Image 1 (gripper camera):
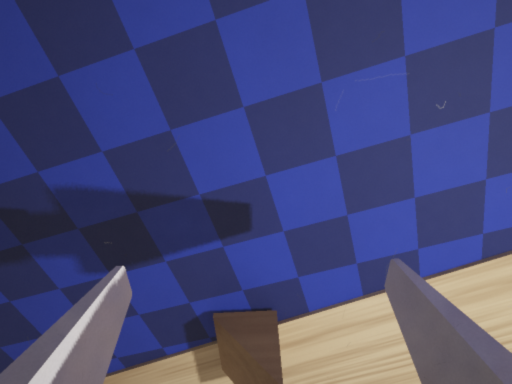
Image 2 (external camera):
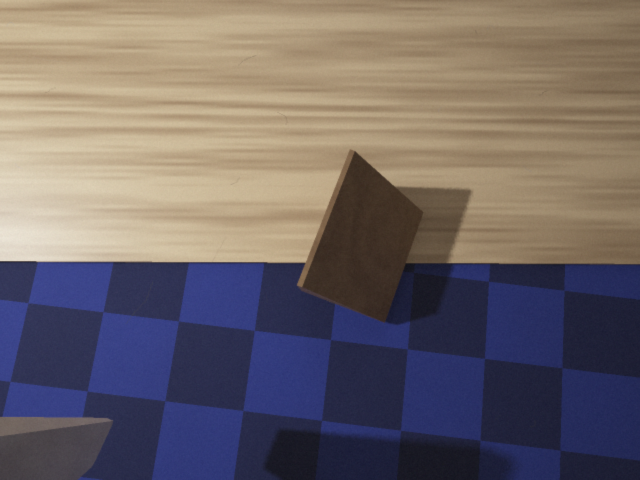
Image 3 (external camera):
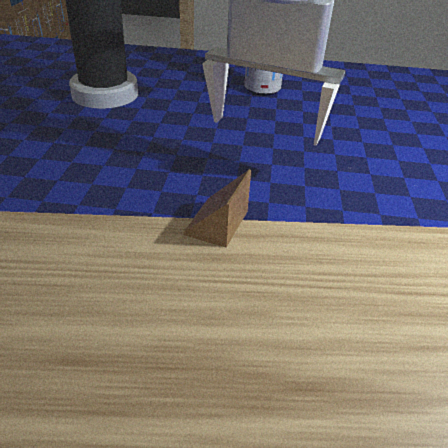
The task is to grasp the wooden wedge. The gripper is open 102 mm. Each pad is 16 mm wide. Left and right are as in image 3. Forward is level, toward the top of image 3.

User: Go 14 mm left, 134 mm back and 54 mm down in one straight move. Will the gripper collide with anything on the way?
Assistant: Yes
